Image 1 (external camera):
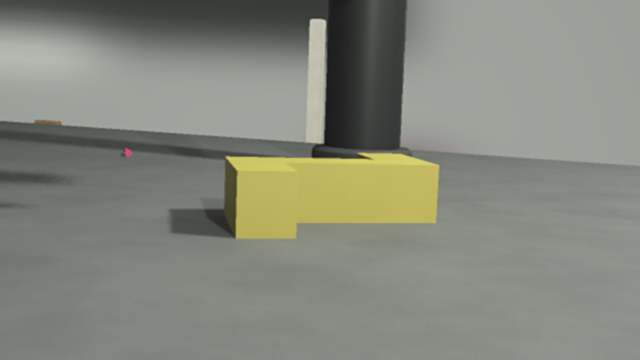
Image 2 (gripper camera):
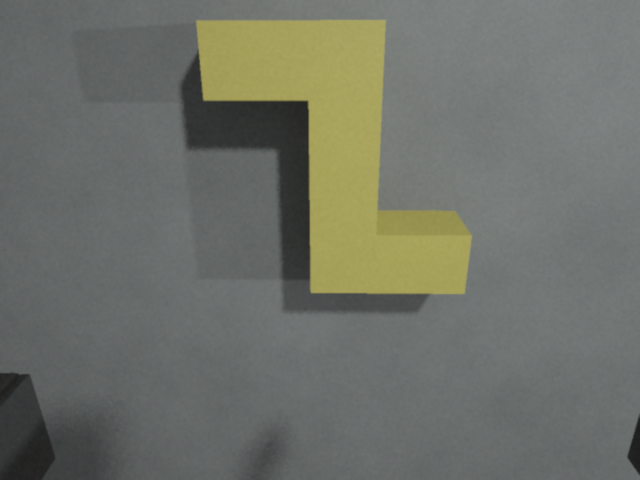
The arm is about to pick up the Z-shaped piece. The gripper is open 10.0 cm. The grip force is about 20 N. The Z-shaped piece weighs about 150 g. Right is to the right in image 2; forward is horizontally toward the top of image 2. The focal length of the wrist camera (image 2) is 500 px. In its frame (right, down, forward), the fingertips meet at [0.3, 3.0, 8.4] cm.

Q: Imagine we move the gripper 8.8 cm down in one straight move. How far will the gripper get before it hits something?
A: All the way

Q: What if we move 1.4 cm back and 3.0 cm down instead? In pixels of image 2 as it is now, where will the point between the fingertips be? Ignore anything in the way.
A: [333, 371]

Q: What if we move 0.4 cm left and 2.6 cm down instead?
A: [316, 329]

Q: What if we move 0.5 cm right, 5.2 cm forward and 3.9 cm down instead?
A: [363, 70]
